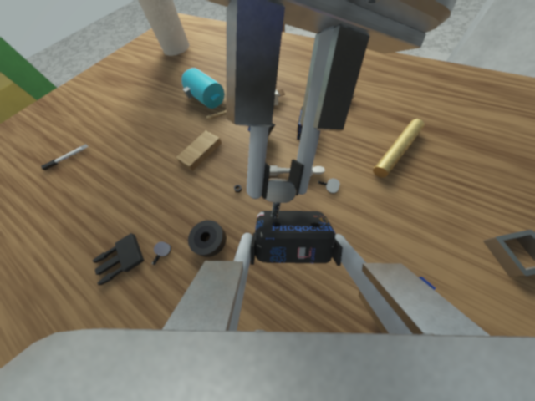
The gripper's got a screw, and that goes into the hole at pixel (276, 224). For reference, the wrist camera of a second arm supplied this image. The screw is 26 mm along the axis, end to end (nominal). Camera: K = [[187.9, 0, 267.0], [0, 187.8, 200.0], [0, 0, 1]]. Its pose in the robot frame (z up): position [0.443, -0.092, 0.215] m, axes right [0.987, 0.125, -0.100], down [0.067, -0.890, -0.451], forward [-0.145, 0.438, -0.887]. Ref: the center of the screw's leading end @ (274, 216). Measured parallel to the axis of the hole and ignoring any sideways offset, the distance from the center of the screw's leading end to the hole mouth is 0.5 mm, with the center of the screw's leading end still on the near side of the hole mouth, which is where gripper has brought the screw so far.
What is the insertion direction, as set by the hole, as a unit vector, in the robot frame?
[0.00, -0.65, -0.76]
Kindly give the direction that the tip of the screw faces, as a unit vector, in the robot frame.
[-0.12, -0.59, -0.80]
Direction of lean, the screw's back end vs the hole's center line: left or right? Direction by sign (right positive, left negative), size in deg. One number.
6
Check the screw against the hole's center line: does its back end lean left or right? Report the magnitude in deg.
Right, 6°
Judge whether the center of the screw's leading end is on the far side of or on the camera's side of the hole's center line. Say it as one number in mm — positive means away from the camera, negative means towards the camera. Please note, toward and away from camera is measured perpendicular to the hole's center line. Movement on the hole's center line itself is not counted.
8.9
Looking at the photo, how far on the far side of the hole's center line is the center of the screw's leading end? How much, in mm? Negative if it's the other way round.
8.9
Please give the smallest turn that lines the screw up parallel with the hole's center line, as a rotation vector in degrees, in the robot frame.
[-4, -5, 4]
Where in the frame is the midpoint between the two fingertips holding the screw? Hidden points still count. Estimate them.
(277, 193)
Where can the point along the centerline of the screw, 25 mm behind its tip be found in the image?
(280, 181)
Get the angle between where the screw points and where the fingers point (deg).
0°
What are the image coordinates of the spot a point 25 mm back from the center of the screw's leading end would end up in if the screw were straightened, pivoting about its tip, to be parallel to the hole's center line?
(275, 180)
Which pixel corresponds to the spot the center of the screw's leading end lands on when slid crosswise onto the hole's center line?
(276, 223)
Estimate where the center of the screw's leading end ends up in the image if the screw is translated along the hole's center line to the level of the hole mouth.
(274, 217)
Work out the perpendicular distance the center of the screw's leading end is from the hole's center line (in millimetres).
9.0 mm
